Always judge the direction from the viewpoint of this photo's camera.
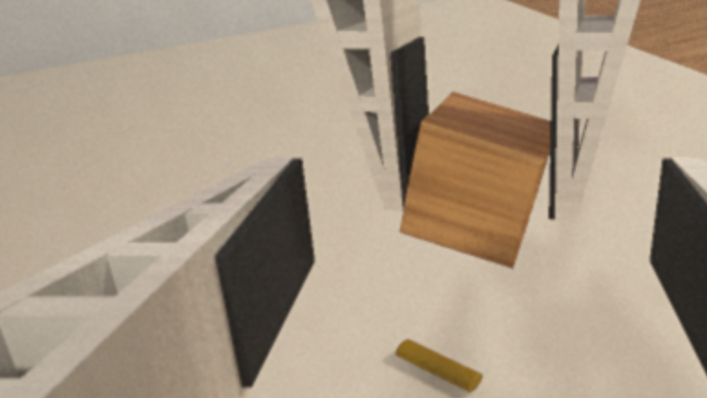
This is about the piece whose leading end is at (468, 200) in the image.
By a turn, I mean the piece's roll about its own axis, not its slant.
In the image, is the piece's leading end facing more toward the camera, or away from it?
Toward

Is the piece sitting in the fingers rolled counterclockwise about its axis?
No

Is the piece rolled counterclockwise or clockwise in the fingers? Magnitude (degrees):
Clockwise, 15 deg
